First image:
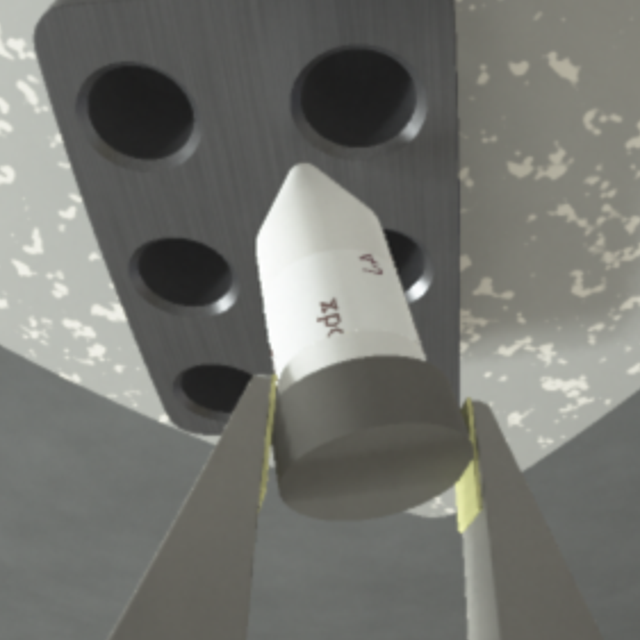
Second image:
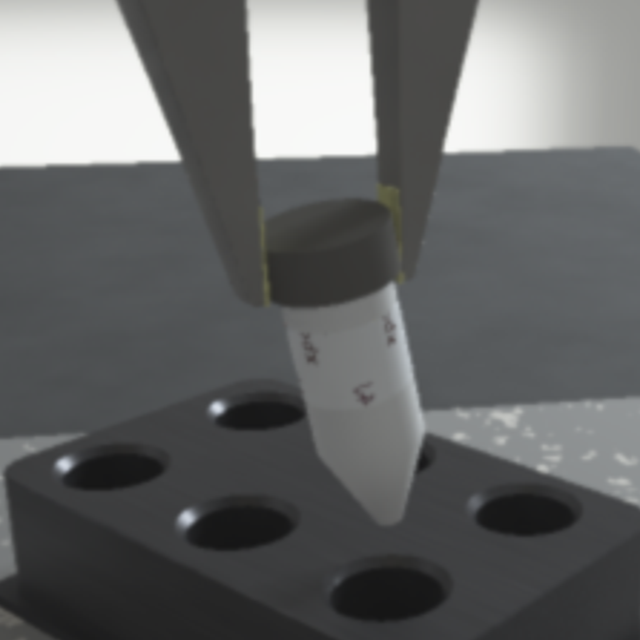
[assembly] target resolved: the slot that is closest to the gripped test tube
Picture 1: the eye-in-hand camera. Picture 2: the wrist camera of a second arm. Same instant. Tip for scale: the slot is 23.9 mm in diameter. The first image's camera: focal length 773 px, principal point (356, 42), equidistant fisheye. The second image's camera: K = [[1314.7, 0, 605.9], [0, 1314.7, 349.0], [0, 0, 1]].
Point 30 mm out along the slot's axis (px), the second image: (384, 456)
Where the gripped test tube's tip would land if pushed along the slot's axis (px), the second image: (389, 549)
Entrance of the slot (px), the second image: (387, 586)

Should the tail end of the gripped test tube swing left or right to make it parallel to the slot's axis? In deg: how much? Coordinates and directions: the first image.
Left, 11 degrees
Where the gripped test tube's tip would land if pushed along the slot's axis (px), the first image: (305, 152)
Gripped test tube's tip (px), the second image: (389, 518)
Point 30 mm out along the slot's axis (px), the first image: (358, 197)
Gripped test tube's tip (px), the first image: (303, 174)
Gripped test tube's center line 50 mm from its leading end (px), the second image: (342, 315)
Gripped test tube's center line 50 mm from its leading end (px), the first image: (350, 369)
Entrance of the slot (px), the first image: (358, 105)

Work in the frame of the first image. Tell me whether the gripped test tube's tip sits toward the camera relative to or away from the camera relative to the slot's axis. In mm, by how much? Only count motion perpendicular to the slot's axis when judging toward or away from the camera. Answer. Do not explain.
Away, 12 mm

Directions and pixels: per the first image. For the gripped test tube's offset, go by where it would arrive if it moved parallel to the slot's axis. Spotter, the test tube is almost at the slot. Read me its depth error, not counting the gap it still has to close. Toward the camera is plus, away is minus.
-12 mm
